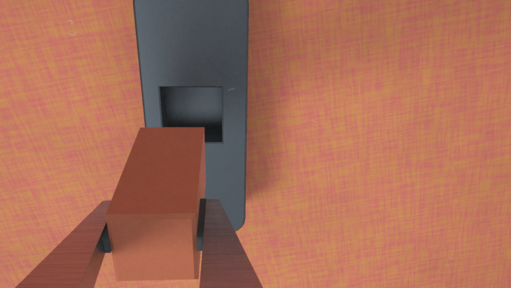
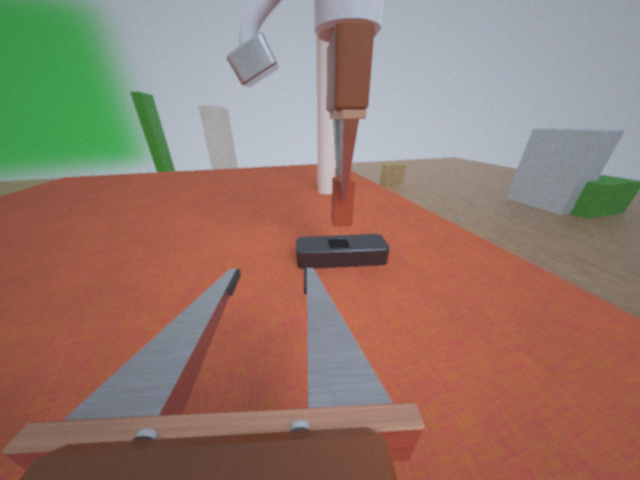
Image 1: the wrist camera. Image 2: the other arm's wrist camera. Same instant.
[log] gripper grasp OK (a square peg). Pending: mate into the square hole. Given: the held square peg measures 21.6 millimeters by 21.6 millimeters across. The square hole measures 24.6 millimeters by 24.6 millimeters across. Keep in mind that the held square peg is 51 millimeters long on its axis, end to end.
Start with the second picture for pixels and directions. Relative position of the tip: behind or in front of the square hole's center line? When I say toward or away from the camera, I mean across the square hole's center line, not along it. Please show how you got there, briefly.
The second picture: tip at (341, 222), square hole at (338, 243)
The first picture: tip at (174, 153), square hole at (191, 116)
Let g be the gap along the axis, d the offset away from the second picture's camera, and s the offset to the right in the second picture
s ≈ 2.4 mm
In the second picture it looks 23.9 mm out along the axis: 0.88 g + 0.48 d = 23.9
In the first picture it looks -3.8 mm across the axis (right is positive): 1.0 d + 0.03 s = -3.8
Solving: g = 29.3 mm, d = -3.9 mm
Answer: In front
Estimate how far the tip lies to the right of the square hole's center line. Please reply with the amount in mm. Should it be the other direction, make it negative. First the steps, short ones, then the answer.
Tip at (341, 222), square hole at (338, 243)
Gap along the axis ≈ 29.3 mm
Pushed straight in, it lands at (340, 244)
Its miss has a component of 1.9 px to the right
Scale that way ≈ 0.81 px/mm
Offset = 1.9 / 0.81 = 2.3 mm
Answer: 2.3
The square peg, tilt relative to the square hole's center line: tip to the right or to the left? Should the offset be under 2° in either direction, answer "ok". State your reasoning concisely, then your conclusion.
Tip at (341, 222)
20 mm back along its center line: (342, 206)
If it were straight, that would be at (341, 206)
The difference has a component of 0.1 px to the right
At about 0.89 px/mm, that's 0.1 / 0.89 = 0.1 mm
Its tail end leans asin(0.1 / 20) = 0° that way
Answer: ok
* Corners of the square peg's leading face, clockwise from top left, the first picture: (143, 128), (201, 128), (203, 177), (148, 177)
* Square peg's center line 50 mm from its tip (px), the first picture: (154, 248)
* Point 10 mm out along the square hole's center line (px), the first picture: (190, 126)
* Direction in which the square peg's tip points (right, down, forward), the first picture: [-0.06, -0.46, 0.88]
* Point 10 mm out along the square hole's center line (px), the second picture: (338, 235)
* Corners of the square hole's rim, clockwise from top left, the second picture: (327, 238), (346, 238), (350, 247), (329, 248)
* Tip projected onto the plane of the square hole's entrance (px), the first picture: (181, 119)
